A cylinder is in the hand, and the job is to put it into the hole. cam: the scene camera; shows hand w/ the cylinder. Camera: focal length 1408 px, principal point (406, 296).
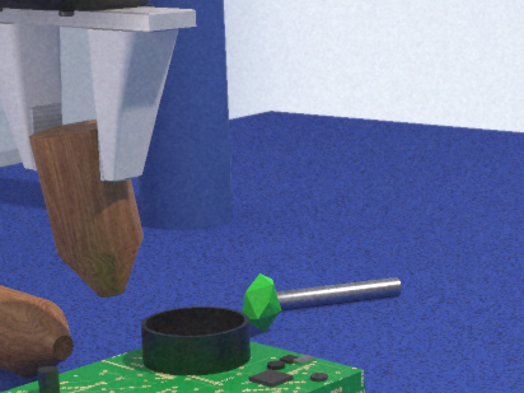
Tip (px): (112, 293)
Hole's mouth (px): (195, 321)
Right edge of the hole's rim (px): (244, 318)
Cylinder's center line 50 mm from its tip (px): (80, 156)
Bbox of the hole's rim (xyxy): [145, 307, 244, 335]
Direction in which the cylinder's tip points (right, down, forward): [0.16, 0.95, 0.28]
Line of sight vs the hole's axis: 74 deg
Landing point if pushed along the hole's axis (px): (113, 316)
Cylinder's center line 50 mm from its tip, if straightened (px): (103, 154)
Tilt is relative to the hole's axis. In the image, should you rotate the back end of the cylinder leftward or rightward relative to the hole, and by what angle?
Rightward, 9°
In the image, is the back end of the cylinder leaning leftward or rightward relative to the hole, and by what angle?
Leftward, 9°
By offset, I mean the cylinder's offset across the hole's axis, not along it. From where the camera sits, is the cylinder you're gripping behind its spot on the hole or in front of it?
Behind
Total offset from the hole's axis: 31 mm
